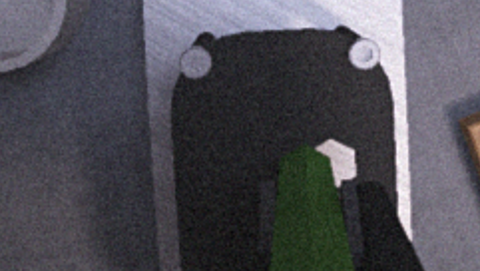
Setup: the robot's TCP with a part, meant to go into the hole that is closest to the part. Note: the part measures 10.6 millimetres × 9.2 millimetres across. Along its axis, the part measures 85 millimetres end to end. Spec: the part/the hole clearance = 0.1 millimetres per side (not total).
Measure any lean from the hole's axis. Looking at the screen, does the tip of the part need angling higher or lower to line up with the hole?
Higher
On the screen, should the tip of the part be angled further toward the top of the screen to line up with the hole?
Yes
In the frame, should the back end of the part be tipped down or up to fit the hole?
down
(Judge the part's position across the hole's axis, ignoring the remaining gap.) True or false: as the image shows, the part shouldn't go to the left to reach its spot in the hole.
True
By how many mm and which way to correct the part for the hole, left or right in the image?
5.5 mm right
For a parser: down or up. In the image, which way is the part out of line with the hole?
up
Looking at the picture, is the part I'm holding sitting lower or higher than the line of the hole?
higher
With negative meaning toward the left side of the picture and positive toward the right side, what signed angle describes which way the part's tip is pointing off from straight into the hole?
+3°
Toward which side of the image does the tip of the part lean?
Right
